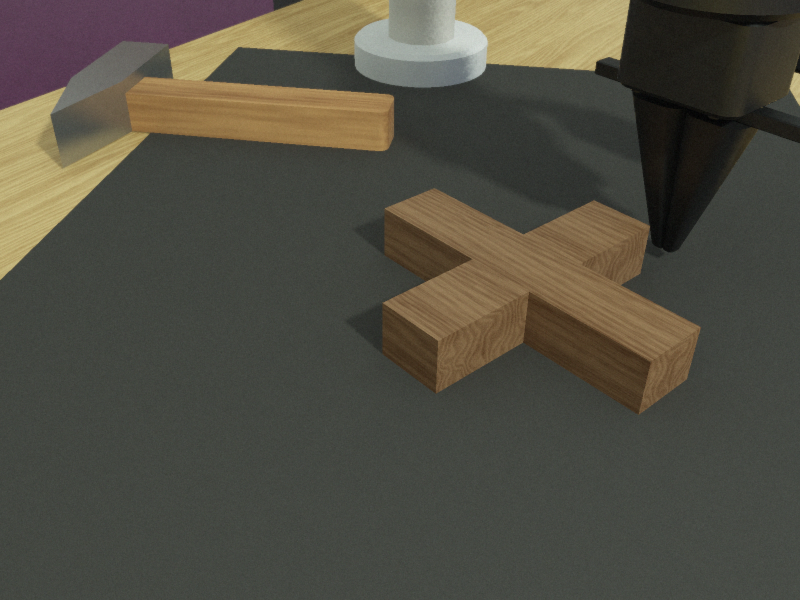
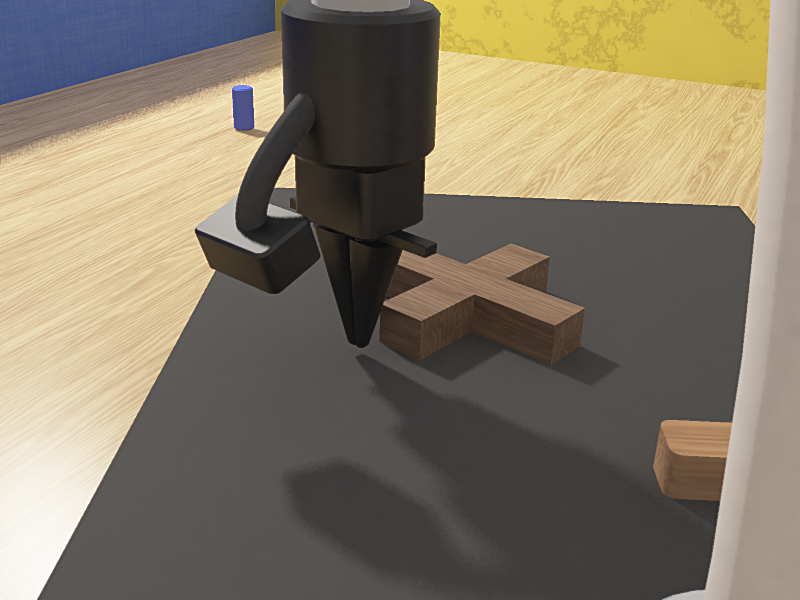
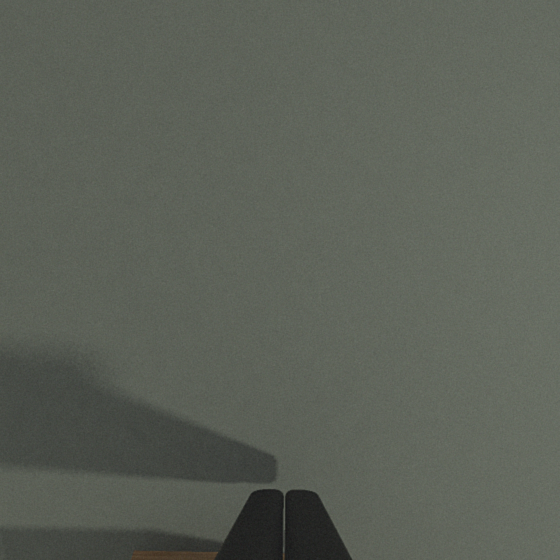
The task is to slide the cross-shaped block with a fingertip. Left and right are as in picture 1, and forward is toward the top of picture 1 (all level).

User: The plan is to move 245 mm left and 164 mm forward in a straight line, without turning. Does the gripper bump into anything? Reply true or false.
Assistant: true
